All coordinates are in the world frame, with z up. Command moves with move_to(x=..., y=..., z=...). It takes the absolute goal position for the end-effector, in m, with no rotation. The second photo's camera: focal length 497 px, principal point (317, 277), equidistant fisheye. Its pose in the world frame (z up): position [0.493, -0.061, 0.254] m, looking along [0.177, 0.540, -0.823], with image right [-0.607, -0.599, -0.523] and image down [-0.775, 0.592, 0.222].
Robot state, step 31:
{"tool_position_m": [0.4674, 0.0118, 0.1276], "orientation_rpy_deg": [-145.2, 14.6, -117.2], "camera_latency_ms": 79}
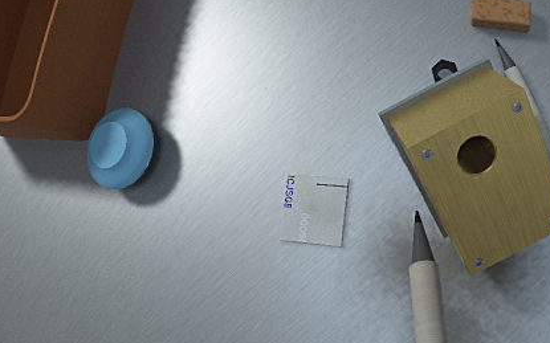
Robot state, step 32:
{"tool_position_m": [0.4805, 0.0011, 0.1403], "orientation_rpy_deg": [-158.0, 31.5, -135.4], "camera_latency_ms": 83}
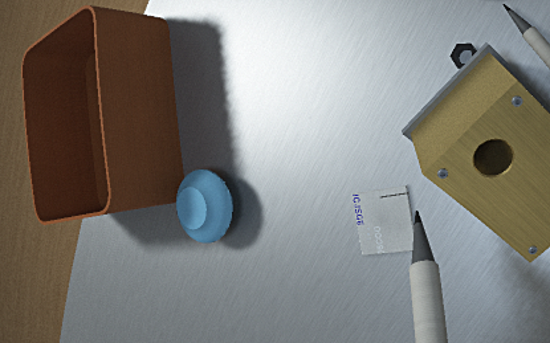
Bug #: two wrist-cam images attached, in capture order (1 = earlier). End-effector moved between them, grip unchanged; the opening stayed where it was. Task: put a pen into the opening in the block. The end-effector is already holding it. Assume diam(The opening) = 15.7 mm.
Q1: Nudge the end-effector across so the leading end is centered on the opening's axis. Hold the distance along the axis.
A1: move_to(x=0.4573, y=-0.0190, z=0.1220)

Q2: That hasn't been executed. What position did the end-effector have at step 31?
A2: [0.4674, 0.0118, 0.1276]

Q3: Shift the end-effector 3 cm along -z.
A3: move_to(x=0.4805, y=0.0011, z=0.1103)
